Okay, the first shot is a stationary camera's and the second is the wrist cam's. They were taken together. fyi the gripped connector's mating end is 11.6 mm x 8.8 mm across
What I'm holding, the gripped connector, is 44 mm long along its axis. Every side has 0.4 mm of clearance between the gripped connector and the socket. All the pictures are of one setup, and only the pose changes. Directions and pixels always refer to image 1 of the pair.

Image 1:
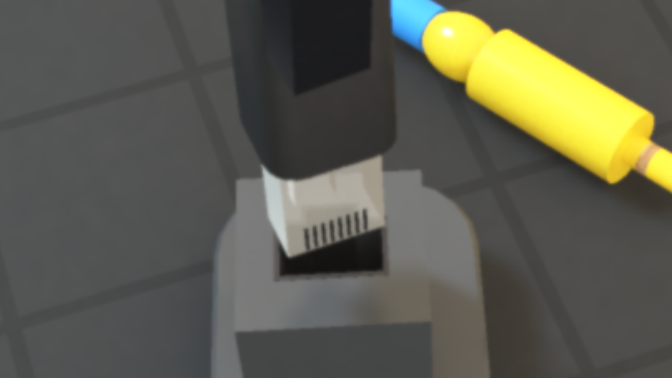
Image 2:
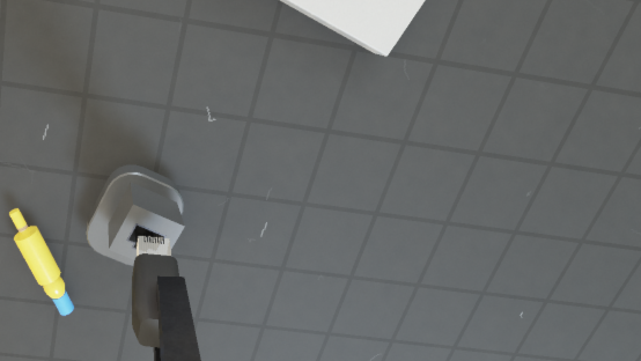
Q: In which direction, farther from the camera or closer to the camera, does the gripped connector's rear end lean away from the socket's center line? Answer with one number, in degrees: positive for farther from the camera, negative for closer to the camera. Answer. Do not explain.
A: 6

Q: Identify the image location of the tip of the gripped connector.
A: (326, 222)

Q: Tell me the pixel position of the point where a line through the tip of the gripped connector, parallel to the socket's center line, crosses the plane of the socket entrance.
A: (331, 272)

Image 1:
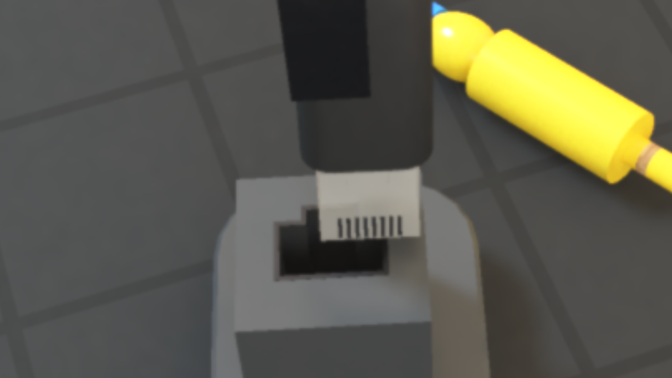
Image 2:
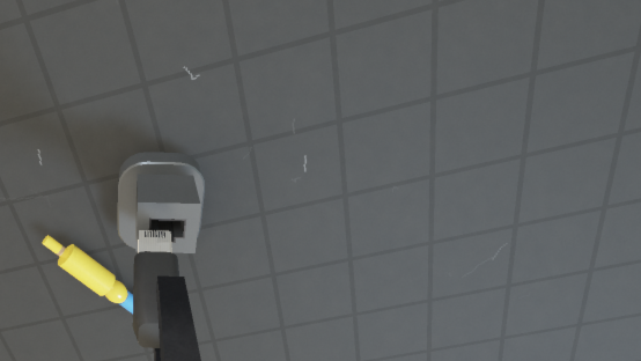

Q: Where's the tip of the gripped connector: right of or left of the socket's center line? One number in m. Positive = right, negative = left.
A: 0.0049

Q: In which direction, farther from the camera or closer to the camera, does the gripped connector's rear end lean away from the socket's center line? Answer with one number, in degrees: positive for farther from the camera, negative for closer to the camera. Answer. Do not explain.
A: 6

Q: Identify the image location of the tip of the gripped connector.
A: (369, 218)

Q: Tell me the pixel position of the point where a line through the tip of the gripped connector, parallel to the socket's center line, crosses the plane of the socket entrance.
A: (370, 229)
